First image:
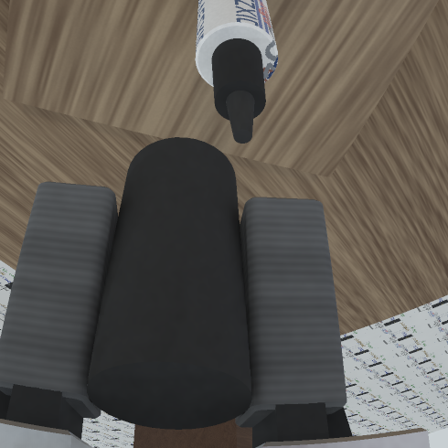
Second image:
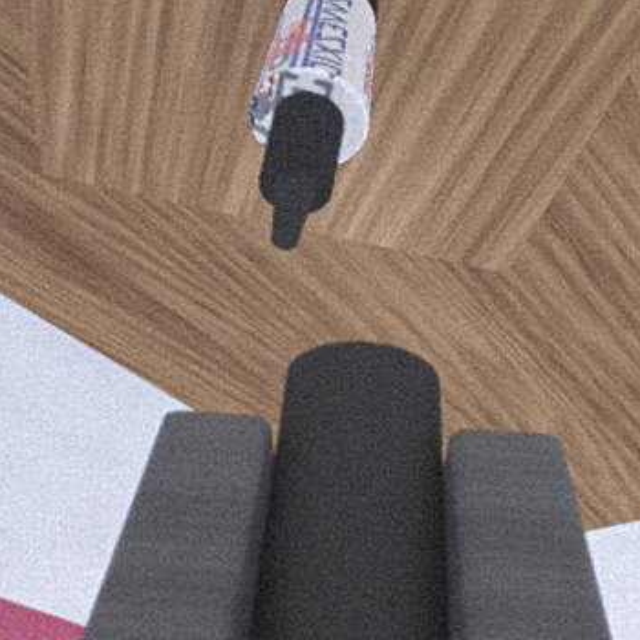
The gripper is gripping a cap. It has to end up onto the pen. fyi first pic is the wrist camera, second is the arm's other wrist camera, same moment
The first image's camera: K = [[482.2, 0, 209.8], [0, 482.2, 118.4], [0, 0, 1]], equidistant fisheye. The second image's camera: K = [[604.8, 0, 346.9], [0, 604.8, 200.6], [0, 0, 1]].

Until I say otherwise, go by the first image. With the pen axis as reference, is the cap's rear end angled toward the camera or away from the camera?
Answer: Toward
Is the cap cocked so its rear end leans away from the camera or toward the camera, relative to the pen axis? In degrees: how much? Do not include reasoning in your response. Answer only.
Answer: Toward, 7.1°
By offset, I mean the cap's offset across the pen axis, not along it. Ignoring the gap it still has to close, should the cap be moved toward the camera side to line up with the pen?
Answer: No
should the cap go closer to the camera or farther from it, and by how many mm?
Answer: farther from the camera, 5.1 mm
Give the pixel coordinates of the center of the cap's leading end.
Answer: (181, 181)
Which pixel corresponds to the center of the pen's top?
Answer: (242, 136)
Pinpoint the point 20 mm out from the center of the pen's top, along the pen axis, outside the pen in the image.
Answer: (248, 221)
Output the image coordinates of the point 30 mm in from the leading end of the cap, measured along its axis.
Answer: (171, 356)
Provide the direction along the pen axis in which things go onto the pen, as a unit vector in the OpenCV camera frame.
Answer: [0.00, -0.62, 0.78]
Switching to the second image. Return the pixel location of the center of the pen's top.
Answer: (284, 240)
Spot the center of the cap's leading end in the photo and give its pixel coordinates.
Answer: (362, 377)
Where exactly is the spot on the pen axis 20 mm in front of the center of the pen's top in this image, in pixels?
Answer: (255, 381)
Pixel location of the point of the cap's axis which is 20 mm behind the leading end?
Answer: (351, 596)
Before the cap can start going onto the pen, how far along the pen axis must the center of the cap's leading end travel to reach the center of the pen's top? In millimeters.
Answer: 16.2 mm
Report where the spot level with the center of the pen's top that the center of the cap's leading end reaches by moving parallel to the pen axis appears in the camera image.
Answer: (368, 267)
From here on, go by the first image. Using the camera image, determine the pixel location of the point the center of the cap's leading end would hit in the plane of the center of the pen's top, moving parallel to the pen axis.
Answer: (185, 115)
